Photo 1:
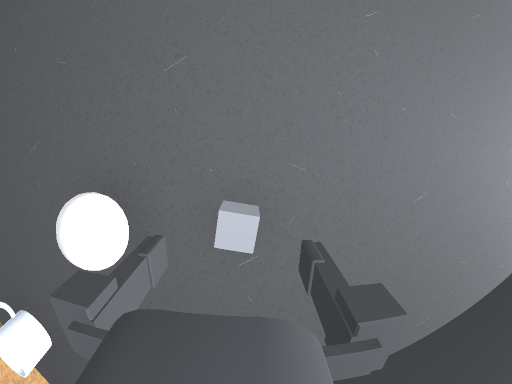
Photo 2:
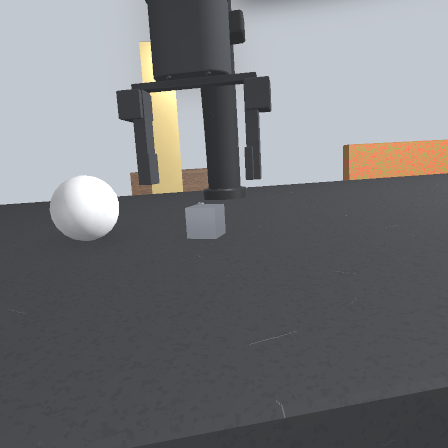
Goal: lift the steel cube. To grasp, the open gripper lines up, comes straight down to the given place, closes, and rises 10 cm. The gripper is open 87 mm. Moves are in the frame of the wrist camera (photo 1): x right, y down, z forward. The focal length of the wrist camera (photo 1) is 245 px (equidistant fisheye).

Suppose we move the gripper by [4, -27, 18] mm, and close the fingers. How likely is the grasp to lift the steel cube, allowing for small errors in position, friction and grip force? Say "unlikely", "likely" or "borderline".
borderline

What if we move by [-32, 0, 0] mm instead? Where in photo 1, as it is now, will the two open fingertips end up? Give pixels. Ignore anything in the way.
[125, 248] and [250, 256]

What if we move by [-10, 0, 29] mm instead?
[168, 242] and [280, 246]
